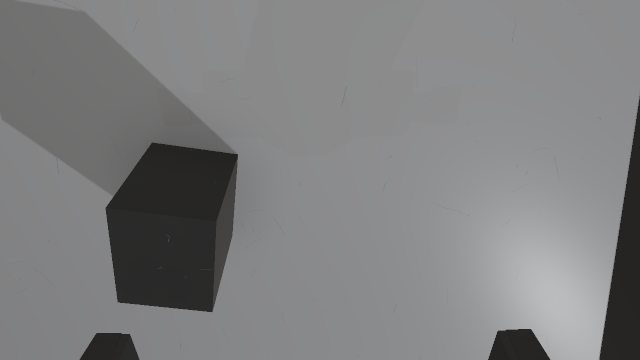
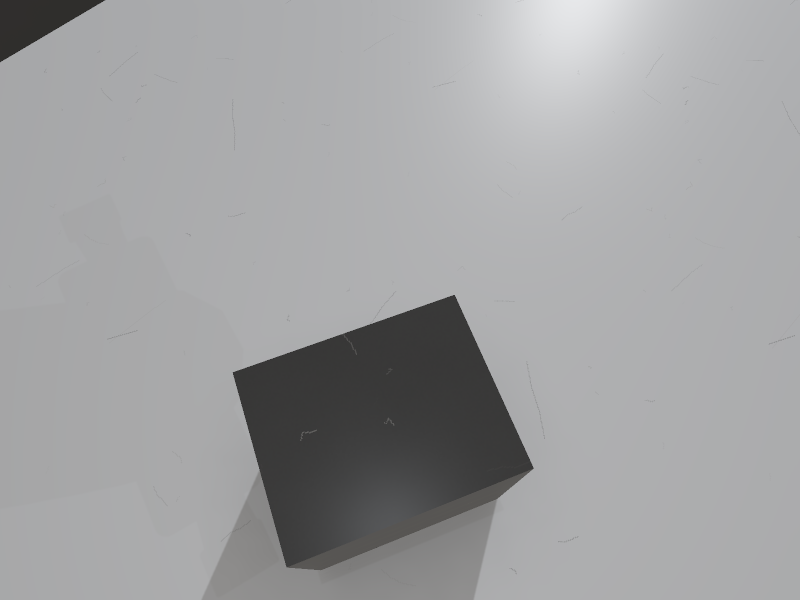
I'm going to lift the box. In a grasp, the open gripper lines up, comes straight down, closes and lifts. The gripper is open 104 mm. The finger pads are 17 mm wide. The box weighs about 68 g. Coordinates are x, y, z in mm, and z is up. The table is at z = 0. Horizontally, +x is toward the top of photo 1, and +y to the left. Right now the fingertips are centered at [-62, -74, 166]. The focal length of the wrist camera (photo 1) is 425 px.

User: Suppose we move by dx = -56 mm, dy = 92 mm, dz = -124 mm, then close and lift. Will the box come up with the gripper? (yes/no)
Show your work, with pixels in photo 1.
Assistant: Open fingertips: [79, 231] and [250, 230]
Their height above the table: 41 mm
Way in: clear.
The fingers overlap it by 30 mm from their tips.
Width at the pads: 57 mm
Once gripped, the pads press on it about 5° from head-on.
Weight: about 68 g
Center of mass: [181, 224], 1 mm horizontally from the middle of where it's gripped
The pads can hold that.
Answer: yes
